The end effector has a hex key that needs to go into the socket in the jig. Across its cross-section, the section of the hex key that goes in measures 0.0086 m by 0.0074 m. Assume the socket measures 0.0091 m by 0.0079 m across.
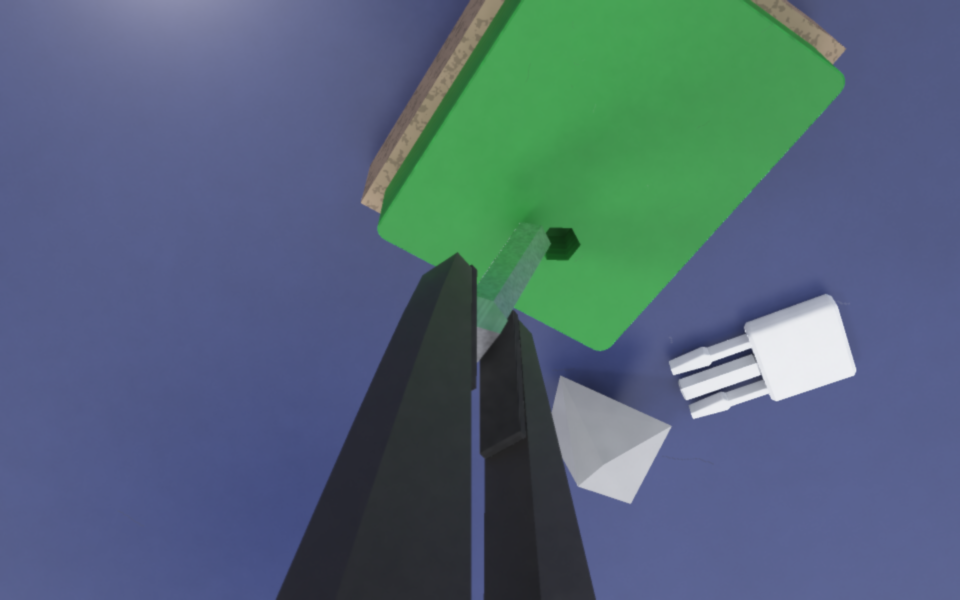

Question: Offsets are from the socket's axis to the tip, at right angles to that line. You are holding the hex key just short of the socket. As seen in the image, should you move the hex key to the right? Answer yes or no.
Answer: Yes
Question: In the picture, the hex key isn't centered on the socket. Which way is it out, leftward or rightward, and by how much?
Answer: Leftward, 5.6 mm
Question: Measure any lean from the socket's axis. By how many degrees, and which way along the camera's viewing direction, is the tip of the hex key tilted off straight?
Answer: 7.2° away from the camera
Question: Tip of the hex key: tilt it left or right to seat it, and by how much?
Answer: Left by 17.4°
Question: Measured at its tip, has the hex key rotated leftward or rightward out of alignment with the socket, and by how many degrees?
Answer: Rightward, 17.4°
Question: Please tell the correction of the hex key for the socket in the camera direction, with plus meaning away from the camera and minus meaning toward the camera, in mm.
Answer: +4.6 mm
